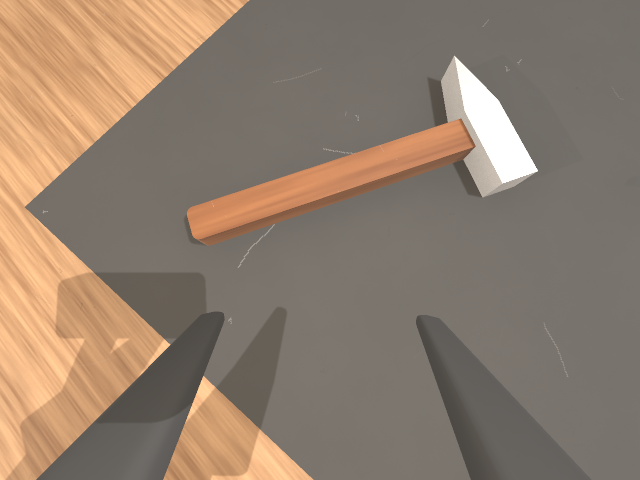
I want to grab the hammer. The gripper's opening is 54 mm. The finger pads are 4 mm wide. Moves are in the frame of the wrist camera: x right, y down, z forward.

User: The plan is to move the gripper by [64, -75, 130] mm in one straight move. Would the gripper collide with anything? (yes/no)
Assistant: yes

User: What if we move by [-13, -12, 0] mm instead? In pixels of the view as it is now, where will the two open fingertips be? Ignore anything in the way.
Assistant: [177, 275] and [368, 278]

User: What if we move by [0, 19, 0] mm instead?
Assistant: [224, 384] and [416, 388]

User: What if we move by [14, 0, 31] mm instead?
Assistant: [285, 295] and [427, 297]

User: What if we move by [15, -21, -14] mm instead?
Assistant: [268, 242] and [498, 246]

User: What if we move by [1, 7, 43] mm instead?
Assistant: [258, 308] and [388, 310]

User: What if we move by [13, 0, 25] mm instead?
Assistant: [280, 300] and [429, 302]

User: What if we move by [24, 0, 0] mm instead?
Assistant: [308, 316] and [500, 319]
